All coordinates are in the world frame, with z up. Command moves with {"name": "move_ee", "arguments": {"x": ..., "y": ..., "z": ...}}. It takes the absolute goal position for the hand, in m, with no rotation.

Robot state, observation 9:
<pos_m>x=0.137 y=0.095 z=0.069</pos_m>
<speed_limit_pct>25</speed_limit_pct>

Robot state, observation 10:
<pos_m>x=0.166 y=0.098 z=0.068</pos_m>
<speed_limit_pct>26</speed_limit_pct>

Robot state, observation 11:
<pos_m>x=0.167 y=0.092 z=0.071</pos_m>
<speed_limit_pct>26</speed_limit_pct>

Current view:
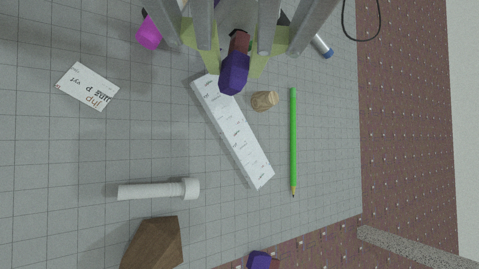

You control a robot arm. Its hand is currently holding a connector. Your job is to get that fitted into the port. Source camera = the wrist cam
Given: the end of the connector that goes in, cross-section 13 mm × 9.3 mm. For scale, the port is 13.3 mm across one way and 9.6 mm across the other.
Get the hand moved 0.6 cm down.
{"name": "move_ee", "arguments": {"x": 0.167, "y": 0.092, "z": 0.065}}
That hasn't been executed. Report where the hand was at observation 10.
x=0.166 y=0.098 z=0.068
